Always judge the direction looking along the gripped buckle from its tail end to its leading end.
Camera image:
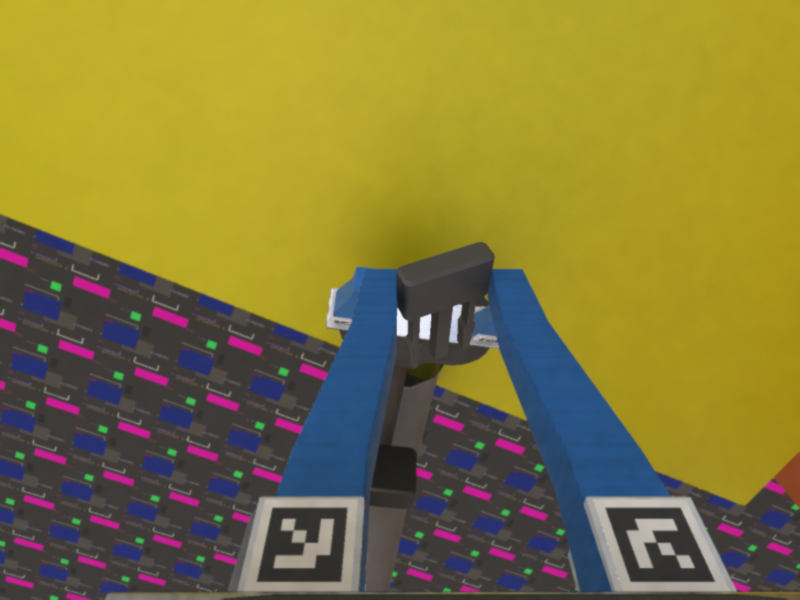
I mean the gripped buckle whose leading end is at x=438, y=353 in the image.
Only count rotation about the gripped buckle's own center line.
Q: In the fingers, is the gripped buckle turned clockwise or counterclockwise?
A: Counterclockwise

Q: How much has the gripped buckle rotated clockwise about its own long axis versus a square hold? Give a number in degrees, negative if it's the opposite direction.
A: -23
